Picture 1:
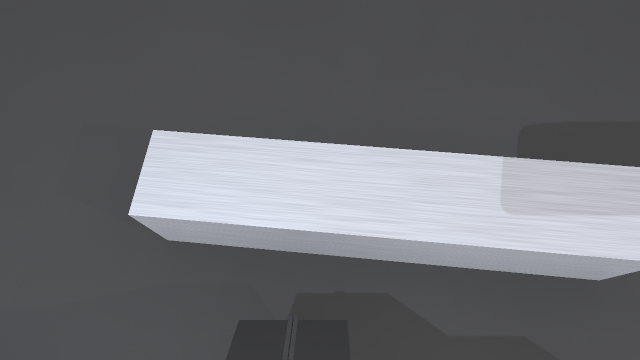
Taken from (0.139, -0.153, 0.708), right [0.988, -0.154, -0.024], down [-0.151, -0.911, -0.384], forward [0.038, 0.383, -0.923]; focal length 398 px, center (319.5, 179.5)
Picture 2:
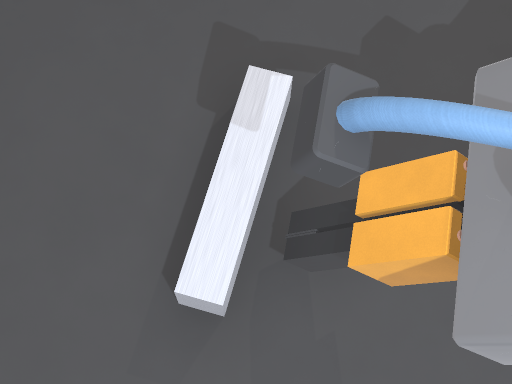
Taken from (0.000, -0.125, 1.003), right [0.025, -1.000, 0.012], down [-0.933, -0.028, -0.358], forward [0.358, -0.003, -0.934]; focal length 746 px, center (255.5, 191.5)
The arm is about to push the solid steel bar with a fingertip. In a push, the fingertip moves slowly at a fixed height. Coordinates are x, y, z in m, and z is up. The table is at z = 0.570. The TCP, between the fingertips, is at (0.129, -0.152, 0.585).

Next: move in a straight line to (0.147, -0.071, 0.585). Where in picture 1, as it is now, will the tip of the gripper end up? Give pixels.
(316, 100)

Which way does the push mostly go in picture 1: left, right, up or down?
up

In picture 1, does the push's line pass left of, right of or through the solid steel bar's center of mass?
Left of it

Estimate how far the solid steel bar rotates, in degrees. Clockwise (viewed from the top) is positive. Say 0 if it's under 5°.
43
